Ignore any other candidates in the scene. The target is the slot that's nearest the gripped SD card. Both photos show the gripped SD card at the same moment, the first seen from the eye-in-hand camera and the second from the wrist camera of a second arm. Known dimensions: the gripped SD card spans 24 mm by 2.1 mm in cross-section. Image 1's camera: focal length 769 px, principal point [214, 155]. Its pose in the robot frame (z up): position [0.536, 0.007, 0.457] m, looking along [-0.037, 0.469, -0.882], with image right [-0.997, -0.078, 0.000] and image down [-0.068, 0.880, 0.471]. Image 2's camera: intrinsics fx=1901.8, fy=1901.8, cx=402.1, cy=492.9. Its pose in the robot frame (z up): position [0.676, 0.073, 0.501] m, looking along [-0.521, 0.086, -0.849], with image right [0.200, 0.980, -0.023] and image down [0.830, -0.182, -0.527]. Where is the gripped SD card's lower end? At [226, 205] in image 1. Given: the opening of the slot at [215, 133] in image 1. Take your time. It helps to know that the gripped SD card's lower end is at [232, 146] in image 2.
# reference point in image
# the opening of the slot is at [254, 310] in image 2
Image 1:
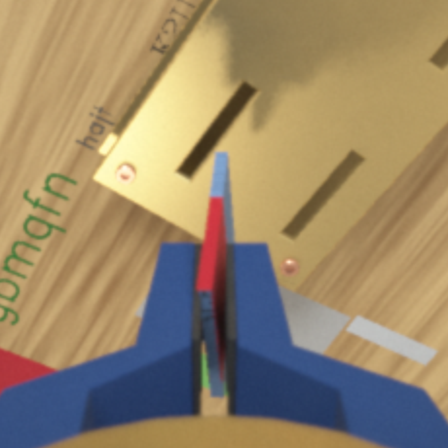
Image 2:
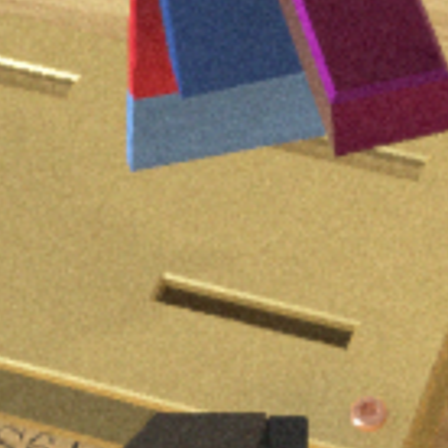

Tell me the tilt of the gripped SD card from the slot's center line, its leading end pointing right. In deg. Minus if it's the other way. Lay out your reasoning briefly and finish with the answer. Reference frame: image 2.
Leading end at [232, 146]
10 mm back along its center line: [237, 86]
If it were straight, that would be at [222, 83]
The difference has a component of 14.2 px right
At about 9.25 px/mm, that's 14.2 / 9.25 = 1.5 mm
Its back end leans asin(1.5 / 10) = 9° that way, so its leading end points left
=> -9
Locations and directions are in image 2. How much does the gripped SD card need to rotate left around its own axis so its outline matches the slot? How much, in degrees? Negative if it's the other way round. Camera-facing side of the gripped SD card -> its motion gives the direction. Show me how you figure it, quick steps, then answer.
Across its leading end, its midline runs from [128, 166] to [332, 127]
Matched to the slot, that would run from [132, 111] to [331, 181]
So it's rolled about 38° right
=> +38
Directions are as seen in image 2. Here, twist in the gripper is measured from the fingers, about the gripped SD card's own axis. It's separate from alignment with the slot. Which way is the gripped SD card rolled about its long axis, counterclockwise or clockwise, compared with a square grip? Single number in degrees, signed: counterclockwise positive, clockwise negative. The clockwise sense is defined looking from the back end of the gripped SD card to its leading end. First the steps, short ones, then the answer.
Across its leading end, its midline runs from [128, 166] to [332, 127]
Square in the fingers, that would run from [126, 159] to [334, 133]
So it's rolled about 4° counterclockwise
=> +4
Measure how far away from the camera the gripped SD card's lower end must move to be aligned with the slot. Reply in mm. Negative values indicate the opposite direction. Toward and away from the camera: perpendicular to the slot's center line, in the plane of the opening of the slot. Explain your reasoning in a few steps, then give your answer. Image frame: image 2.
Image 2: leading end at [232, 146], slot at [254, 310]
Image 1: leading end at [226, 205], slot at [215, 133]
Let g be the gap along the axis, d the offset away from image 2's camera, and s the offset to the right in image 2
s ≈ 0.2 mm
In image 2 it looks 18.6 mm out along the axis: 0.61 g + 0.79 d = 18.6
In image 1 it looks 1.9 mm across the axis (right is positive): 0.99 d - 0.13 s = 1.9
Solving: g = 28.0 mm, d = 1.9 mm
=> -1.9
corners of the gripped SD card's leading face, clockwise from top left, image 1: [215, 151], [228, 151], [236, 254], [225, 254]
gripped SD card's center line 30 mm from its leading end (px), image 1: [212, 336]
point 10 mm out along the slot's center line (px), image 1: [215, 156]
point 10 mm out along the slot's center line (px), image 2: [246, 260]
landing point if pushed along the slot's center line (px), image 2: [254, 298]
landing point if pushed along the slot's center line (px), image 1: [224, 135]
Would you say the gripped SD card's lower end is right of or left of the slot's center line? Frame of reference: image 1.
right
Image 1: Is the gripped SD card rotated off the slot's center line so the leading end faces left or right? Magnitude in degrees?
right, 5 deg
